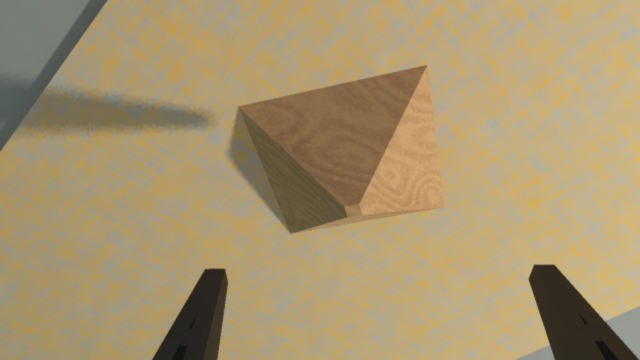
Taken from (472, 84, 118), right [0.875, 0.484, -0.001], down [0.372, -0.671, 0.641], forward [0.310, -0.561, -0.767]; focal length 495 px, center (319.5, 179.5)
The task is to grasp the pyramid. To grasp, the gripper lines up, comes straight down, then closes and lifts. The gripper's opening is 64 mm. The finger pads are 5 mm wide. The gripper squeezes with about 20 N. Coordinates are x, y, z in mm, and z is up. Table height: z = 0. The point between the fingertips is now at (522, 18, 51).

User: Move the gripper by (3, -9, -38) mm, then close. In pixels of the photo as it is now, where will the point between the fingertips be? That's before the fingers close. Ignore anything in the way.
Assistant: (358, 191)

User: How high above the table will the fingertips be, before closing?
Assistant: 13 mm

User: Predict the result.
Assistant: It slips out of the fingers as they lift.

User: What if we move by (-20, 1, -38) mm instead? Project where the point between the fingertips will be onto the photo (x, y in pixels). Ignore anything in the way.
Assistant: (302, 129)

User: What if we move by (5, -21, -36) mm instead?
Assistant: (341, 222)

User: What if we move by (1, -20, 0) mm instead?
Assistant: (335, 324)

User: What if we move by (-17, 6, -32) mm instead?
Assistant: (321, 136)

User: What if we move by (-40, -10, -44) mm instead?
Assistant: (217, 117)

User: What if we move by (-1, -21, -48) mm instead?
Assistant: (324, 189)

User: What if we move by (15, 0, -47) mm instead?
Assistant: (406, 163)
